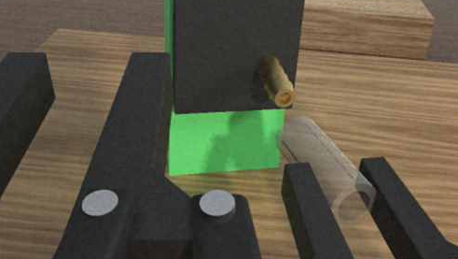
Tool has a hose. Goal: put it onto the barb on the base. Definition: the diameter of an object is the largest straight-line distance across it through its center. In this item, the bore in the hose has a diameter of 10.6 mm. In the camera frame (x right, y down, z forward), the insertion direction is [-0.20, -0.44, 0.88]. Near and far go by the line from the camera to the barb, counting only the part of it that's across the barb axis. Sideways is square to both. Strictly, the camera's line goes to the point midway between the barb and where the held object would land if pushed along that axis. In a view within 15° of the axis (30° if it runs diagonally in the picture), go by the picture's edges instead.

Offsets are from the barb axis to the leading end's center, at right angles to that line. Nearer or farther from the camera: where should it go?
nearer
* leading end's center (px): (295, 135)
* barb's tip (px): (284, 98)
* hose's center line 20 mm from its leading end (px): (322, 167)
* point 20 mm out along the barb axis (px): (300, 126)
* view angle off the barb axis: 34°
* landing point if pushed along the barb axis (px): (282, 110)
